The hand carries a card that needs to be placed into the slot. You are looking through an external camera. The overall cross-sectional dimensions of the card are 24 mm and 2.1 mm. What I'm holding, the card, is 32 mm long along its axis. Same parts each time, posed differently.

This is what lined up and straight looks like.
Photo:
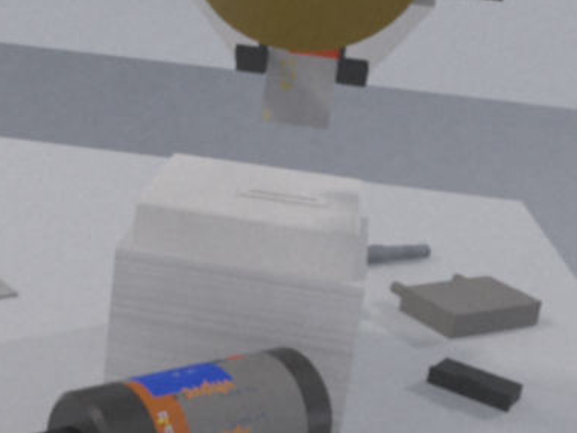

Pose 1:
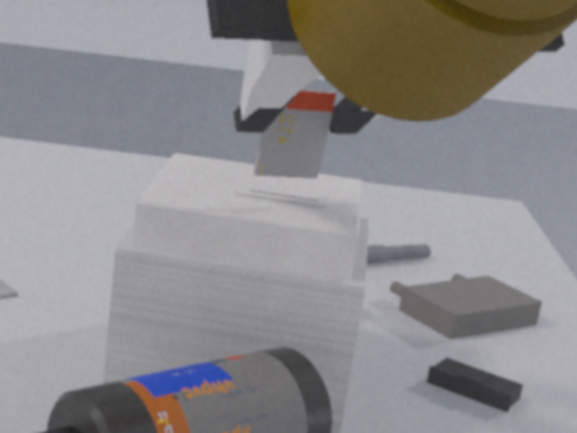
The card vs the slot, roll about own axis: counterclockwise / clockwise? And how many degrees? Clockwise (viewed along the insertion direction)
27° counterclockwise

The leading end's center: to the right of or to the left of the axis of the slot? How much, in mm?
0.3 mm left

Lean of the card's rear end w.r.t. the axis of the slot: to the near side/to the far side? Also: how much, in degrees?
4° to the near side

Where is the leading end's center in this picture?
(285, 176)

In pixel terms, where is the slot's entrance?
(283, 195)

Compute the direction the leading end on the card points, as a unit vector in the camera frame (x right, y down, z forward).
[-0.15, 0.90, 0.41]

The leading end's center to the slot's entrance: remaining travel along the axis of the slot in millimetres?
8.5 mm

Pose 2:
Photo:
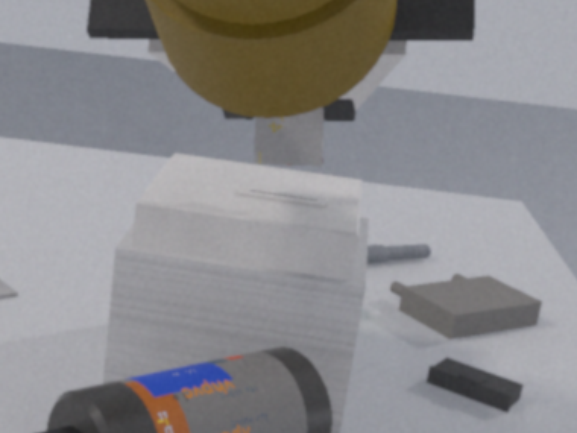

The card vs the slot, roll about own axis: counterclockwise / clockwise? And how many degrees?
0°

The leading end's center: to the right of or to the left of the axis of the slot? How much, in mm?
0.2 mm right

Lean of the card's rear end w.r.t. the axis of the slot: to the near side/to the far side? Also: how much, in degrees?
3° to the near side

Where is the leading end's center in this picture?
(288, 164)

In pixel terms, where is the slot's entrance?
(283, 195)

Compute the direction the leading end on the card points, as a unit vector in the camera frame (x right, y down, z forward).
[0.03, 0.93, 0.37]

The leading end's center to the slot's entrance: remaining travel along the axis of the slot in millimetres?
12.2 mm

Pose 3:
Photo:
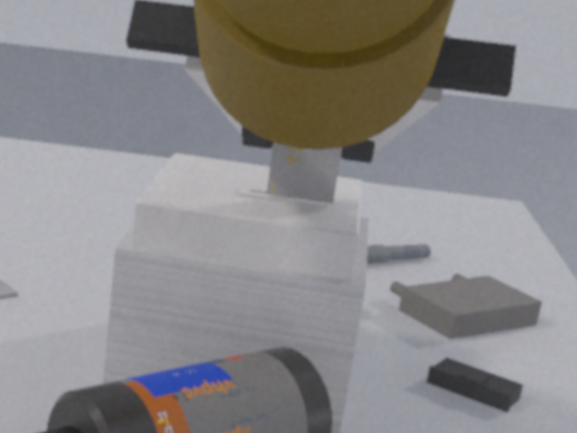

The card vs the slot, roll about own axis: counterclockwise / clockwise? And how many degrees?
0°

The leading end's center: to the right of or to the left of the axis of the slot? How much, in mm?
5.9 mm right

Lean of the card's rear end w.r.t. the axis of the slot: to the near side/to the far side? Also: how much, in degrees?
0°

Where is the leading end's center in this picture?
(299, 198)

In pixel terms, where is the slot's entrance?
(283, 195)

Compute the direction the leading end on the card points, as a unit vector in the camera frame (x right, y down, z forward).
[-0.09, 0.93, 0.34]

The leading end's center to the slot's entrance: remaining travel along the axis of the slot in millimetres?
1.1 mm
